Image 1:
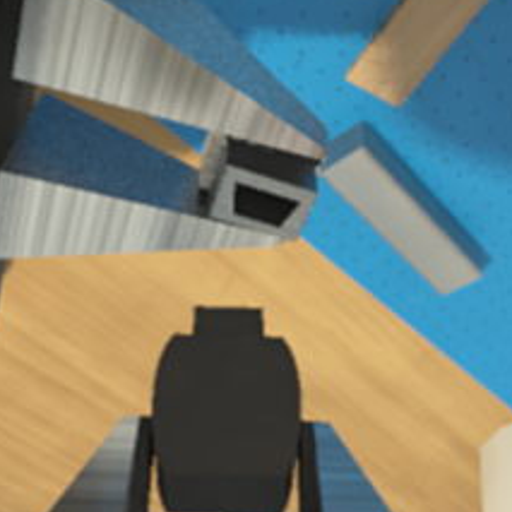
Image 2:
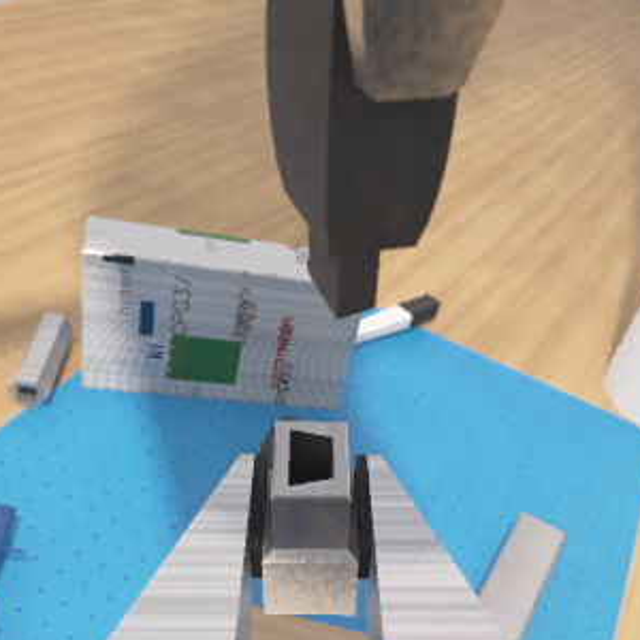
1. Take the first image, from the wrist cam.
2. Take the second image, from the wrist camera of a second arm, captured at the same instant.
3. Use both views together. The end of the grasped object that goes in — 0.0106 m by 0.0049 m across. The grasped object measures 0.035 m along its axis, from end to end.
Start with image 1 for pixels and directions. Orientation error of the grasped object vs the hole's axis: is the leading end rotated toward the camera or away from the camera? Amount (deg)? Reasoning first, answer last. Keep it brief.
If it were straight, the grasped object would be seen about 40° from end-on
It's seen about 41° from end-on
Its back end leans 41 - 40 = 1° away from the camera, so its leading end points toward the camera
=> Toward, 1°

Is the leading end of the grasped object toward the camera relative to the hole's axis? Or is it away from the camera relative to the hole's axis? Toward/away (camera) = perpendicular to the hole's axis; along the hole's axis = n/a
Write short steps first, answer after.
Image 1: leading end at (228, 318), hole at (262, 206)
Image 2: leading end at (342, 294), hole at (311, 457)
Let g be the gap along the axis, d the offset away from image 1's camera, and s the offset to the right in image 1
s ≈ -5.4 mm
In image 1 it looks 16.4 mm out along the axis: 0.55 g + 0.84 d + 0.03 s = 16.4
In image 2 it looks 3.3 mm across the axis (right is positive): 0.95 d - 0.33 s = 3.3
Solving: g = 27.7 mm, d = 1.6 mm
=> Away

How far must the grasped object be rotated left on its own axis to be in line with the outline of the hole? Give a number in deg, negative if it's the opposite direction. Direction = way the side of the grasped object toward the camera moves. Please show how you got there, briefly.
Across its leading end, its midline runs from (197, 317) to (259, 319)
Matched to the hole, that would run from (198, 310) to (258, 326)
So it's rolled about 17° left
=> -17
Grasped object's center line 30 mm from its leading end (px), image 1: (225, 468)
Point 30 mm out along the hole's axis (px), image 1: (263, 320)
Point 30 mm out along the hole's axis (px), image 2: (312, 253)
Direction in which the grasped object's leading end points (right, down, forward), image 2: [-0.05, 0.72, 0.69]
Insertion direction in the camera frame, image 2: [-0.04, 0.72, 0.69]
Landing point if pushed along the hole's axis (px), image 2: (335, 479)
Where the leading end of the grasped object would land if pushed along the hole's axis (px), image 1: (231, 214)
